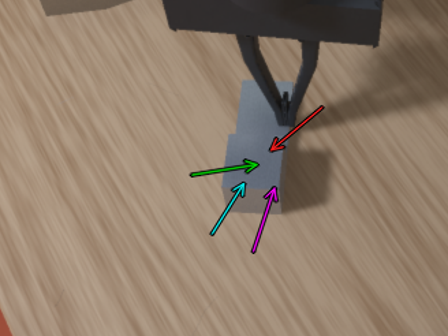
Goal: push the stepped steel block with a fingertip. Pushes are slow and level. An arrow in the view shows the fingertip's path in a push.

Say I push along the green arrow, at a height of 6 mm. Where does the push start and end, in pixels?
From (191, 175) to (256, 164)

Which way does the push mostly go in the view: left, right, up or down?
right

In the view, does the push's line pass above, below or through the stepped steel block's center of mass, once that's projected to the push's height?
Through it

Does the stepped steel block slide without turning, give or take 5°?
Yes.
